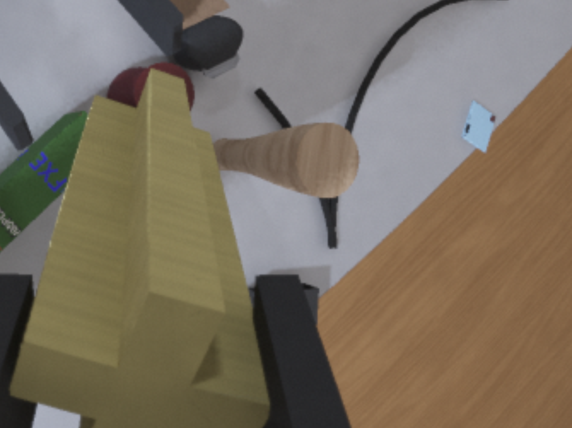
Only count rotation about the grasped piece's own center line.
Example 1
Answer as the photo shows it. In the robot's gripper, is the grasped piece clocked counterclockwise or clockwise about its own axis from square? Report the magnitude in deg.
19 degrees clockwise

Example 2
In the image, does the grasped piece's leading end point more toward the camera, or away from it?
away

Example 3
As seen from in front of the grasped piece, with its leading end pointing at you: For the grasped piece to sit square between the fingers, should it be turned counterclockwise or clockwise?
clockwise

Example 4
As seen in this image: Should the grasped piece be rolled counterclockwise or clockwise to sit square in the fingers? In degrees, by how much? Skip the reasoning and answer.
19 degrees counterclockwise
